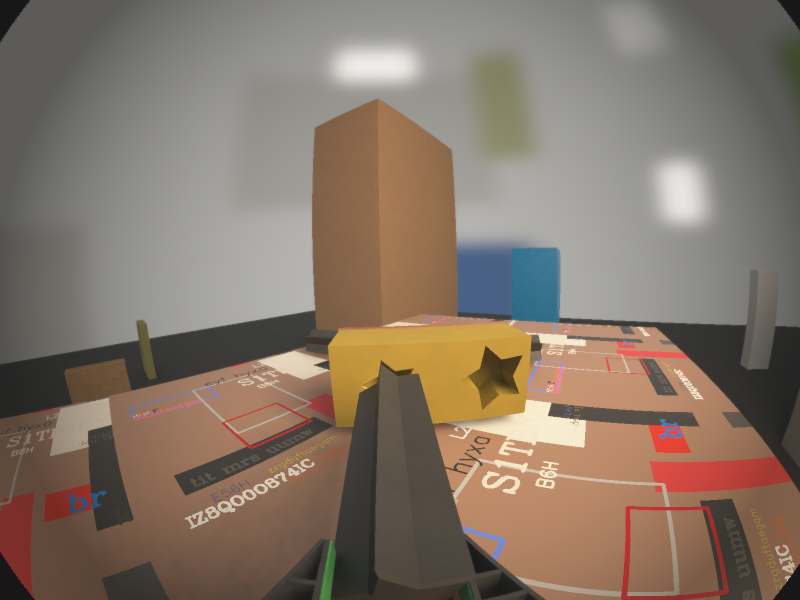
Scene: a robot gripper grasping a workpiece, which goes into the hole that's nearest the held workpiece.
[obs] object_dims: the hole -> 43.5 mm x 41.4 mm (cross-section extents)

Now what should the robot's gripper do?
Swing the workpiece's back end 2° nearer to the camera, pivoting on its tip. Move the workpiece 1.1 mm to the left and 12.4 mm further from the camera. Then guide it straight in.
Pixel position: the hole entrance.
[390, 385]
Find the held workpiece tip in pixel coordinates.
[392, 391]
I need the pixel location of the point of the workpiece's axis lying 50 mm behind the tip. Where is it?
[394, 431]
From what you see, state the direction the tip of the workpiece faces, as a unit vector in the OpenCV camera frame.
[-0.06, -0.14, 0.99]
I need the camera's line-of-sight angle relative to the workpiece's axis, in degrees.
26°
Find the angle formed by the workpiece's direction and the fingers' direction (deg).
4°
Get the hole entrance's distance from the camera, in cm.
25.0 cm
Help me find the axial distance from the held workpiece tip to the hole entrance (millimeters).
40.3 mm
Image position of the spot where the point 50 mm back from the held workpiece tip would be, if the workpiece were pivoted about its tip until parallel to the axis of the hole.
[394, 427]
